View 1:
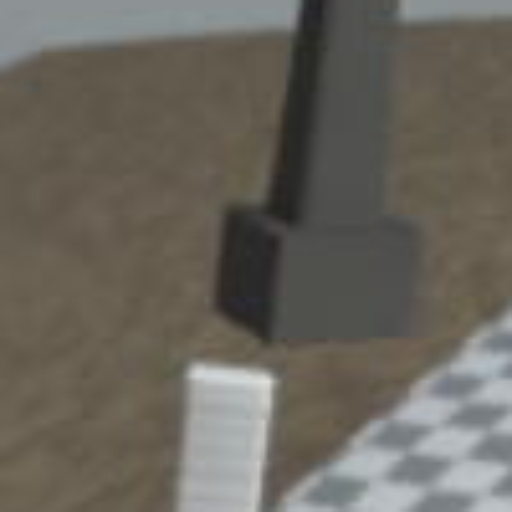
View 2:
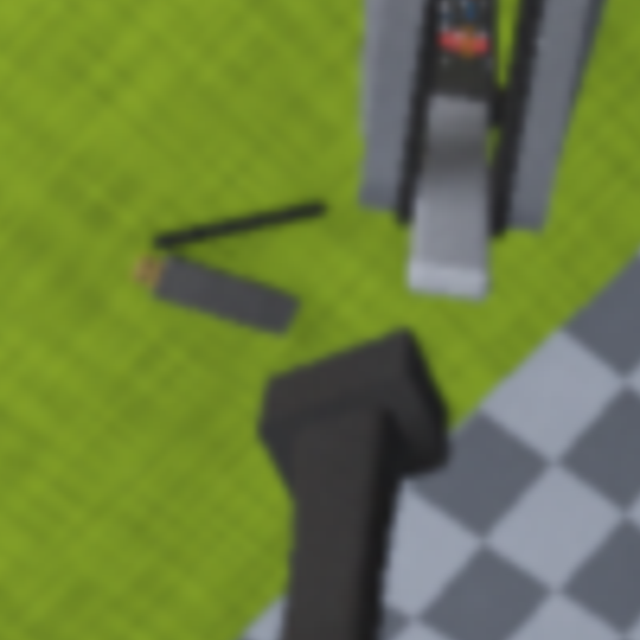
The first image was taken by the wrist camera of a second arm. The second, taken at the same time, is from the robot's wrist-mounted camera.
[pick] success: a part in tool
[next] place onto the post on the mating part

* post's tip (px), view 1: [229, 371]
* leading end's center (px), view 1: [312, 323]
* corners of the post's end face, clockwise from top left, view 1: [191, 363], [267, 371], [267, 379], [190, 370]
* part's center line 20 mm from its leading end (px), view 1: [336, 116]
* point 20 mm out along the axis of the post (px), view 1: [253, 150]
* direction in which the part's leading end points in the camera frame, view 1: [-0.09, 0.86, 0.50]
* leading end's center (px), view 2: [358, 396]
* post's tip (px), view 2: [449, 284]
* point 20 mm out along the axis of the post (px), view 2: [445, 371]
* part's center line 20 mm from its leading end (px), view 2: [346, 498]
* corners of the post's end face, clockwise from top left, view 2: [416, 271], [484, 281], [482, 297], [414, 287]
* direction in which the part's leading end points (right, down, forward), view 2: [0.07, -0.62, 0.78]
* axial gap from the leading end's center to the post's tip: 1 mm
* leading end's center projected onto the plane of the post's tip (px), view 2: [358, 392]
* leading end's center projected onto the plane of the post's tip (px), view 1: [311, 329]
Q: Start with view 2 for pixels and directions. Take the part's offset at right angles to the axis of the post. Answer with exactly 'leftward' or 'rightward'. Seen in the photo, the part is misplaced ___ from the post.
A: leftward
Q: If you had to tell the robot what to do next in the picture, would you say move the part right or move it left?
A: I'd say move it right.
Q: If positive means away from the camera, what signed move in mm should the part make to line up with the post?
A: -13 mm
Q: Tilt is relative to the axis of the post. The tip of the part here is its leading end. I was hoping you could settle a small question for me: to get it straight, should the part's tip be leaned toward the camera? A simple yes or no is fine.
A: No
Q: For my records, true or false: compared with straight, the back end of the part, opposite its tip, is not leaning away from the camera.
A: False
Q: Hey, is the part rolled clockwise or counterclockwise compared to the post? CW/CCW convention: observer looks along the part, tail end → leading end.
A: counterclockwise
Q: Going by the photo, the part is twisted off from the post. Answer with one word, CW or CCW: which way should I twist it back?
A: CW
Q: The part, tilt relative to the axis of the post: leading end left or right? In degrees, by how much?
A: 0 deg
